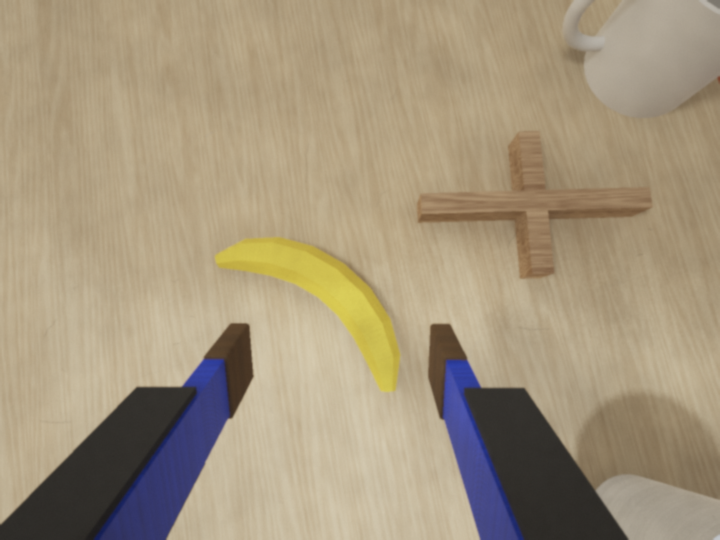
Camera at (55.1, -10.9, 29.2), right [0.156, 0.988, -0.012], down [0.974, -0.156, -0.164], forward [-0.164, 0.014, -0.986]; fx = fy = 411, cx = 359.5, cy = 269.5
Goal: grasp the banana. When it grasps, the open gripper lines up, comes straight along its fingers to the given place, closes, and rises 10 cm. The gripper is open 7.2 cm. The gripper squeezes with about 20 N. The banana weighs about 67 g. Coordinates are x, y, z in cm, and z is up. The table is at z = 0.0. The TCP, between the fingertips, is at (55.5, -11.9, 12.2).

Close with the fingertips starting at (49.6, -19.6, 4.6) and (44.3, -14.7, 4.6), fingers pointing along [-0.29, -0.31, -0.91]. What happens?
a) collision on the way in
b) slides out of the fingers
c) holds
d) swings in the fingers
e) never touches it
e
